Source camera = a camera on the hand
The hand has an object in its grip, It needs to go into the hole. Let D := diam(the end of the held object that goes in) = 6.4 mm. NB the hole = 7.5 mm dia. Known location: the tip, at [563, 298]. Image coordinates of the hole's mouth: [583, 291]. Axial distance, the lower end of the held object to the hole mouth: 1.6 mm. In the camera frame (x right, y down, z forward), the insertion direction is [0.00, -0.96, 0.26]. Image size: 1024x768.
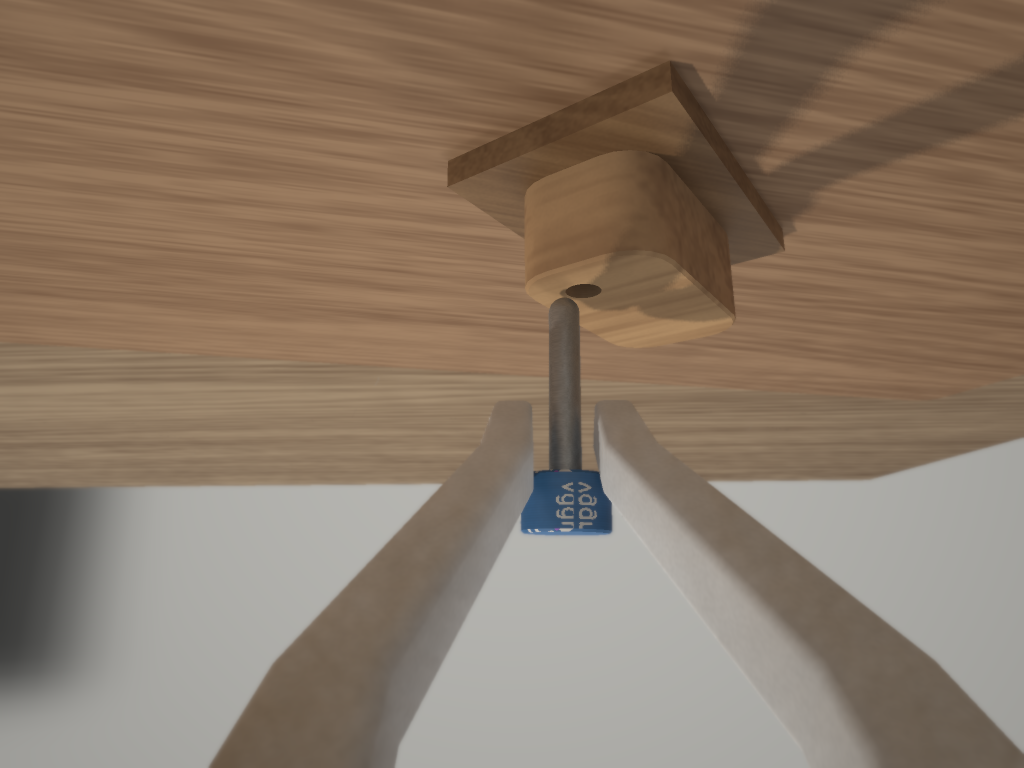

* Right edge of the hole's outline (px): [601, 290]
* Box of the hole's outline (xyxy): [565, 283, 601, 298]
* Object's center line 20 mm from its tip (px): [564, 391]
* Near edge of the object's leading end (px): [563, 296]
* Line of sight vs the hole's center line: 66.9 deg
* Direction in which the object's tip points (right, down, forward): [0.01, -0.96, 0.27]
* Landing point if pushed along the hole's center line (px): [563, 292]
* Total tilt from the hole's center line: 0.7 deg
